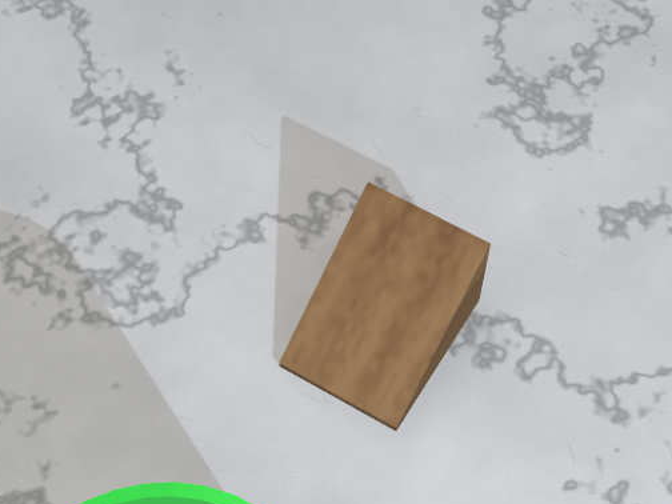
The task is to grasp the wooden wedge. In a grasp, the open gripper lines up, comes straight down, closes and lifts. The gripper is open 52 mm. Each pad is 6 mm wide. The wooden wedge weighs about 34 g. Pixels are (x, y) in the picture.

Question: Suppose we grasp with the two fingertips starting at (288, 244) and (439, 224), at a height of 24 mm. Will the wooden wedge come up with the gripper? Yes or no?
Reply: No
